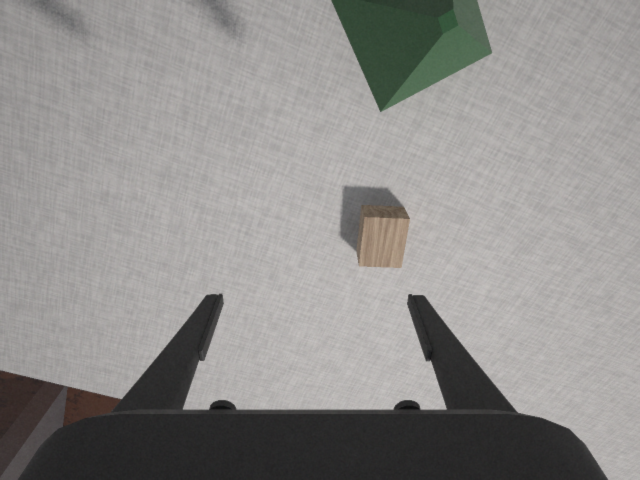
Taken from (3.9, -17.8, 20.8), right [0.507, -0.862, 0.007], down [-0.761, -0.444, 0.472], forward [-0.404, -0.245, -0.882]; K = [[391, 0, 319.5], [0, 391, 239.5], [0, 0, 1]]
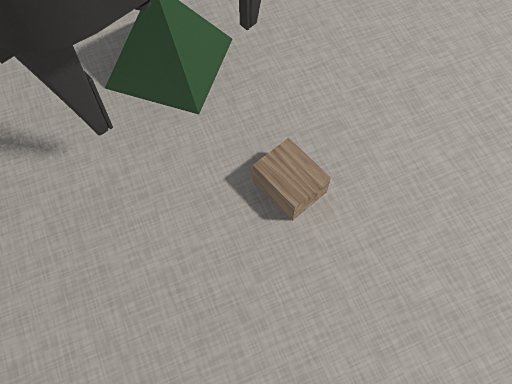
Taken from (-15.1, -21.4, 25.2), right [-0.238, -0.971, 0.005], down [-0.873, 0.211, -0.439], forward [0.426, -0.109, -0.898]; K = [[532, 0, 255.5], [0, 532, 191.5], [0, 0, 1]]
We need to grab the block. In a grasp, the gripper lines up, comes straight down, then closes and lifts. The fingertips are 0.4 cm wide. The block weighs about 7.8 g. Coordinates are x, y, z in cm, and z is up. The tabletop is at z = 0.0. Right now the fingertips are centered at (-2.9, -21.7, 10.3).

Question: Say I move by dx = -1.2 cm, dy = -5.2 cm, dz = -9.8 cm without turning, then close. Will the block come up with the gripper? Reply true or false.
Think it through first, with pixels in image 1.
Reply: Open fingertips: (329, 249) and (431, 249)
Their height above the table: 0.4 cm
Way in: clear.
The fingers overlap it by 1.2 cm from their tips.
Width at the pads: 2.4 cm
Once gripped, the pads press on it head-on.
Weight: about 7.8 g
Center of mass: (381, 236), 1.1 cm horizontally from the middle of where it's gripped
The pads can hold that.
Answer: true
